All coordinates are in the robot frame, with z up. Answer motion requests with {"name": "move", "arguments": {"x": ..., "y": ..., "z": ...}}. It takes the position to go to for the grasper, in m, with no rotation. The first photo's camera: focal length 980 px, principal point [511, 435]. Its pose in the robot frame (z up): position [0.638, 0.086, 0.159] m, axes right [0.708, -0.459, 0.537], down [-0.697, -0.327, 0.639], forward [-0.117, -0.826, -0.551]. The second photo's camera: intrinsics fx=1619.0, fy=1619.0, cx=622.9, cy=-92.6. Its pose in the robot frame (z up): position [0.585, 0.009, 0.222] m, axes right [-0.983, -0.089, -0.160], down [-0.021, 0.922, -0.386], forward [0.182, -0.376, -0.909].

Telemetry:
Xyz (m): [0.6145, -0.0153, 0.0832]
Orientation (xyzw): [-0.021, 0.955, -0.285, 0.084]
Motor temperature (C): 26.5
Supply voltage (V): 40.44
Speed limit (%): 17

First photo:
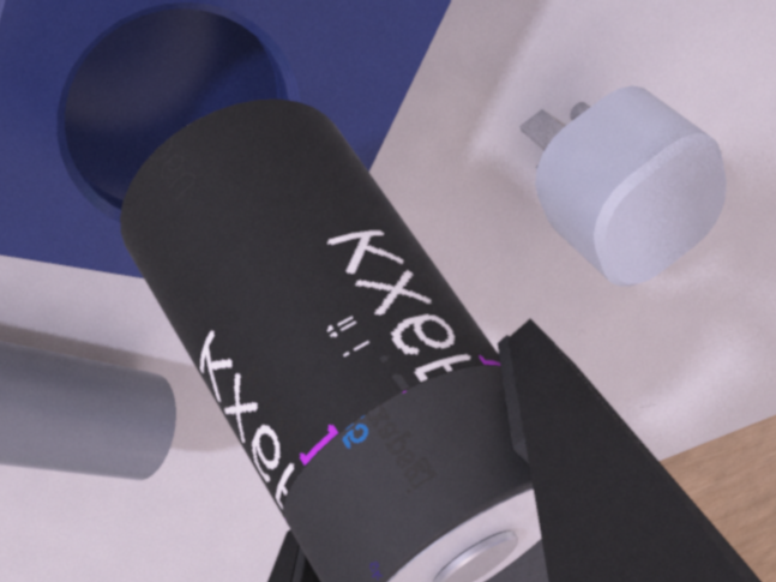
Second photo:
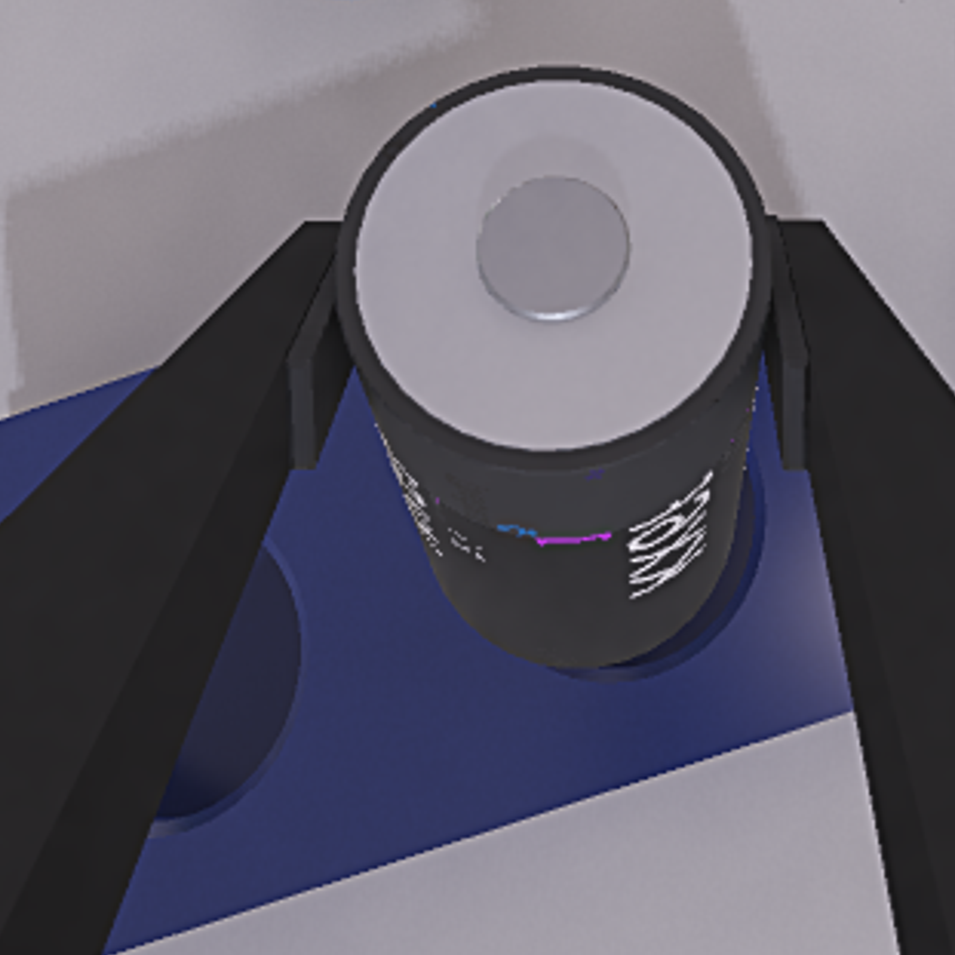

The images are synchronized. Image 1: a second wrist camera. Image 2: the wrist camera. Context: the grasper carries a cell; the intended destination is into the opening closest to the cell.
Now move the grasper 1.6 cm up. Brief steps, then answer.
Now at [0.6145, -0.0153, 0.0832]
Move by [0.0000, 0.0000, 0.0160]
x: 0.6145 + 0.0000 = 0.6145
y: -0.0153 + 0.0000 = -0.0153
z: 0.0832 + 0.0160 = 0.0992
=> {"name": "move", "arguments": {"x": 0.6145, "y": -0.0153, "z": 0.0992}}
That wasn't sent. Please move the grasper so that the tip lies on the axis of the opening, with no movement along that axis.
{"name": "move", "arguments": {"x": 0.6146, "y": -0.0152, "z": 0.0832}}
